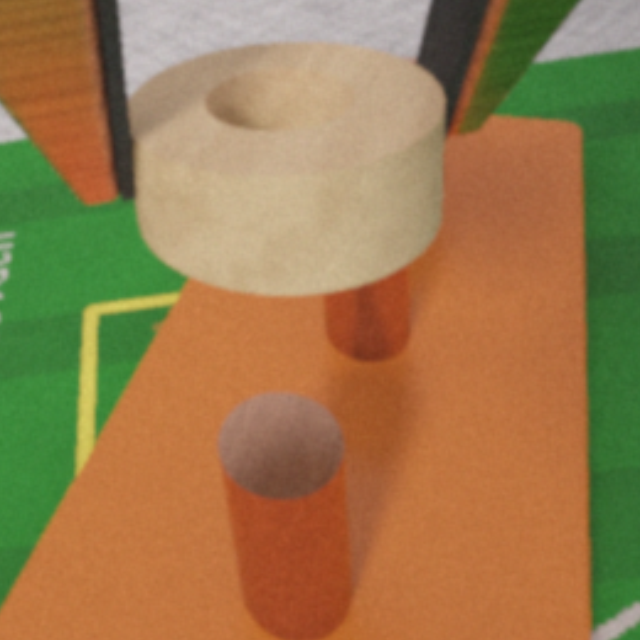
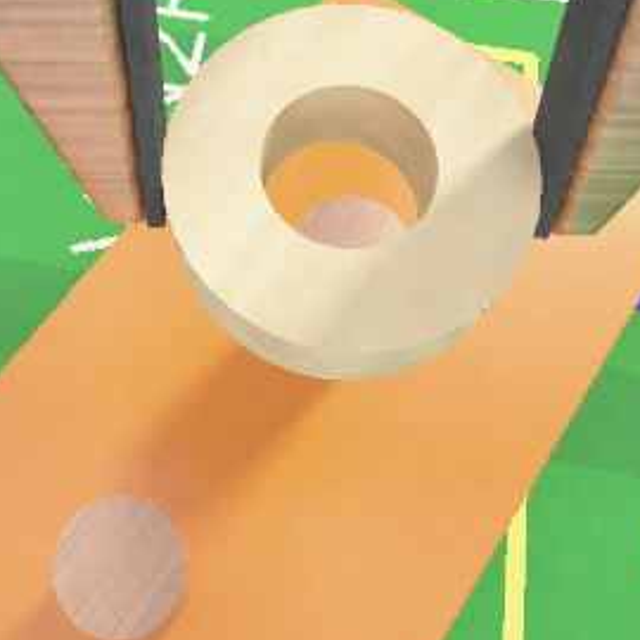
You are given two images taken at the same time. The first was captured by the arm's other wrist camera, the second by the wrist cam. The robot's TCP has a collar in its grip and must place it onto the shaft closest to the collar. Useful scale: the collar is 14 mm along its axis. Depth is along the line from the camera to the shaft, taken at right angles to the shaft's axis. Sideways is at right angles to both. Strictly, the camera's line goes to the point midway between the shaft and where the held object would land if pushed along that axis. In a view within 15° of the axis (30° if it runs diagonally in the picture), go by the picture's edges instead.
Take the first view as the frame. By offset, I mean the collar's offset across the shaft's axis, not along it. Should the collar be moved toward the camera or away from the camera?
toward the camera

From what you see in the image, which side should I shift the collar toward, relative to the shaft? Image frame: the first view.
The left

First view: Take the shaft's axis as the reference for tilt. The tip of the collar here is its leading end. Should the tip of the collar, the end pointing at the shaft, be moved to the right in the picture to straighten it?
Yes

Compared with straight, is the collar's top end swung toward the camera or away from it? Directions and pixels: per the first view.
The top end is swung away from the camera.
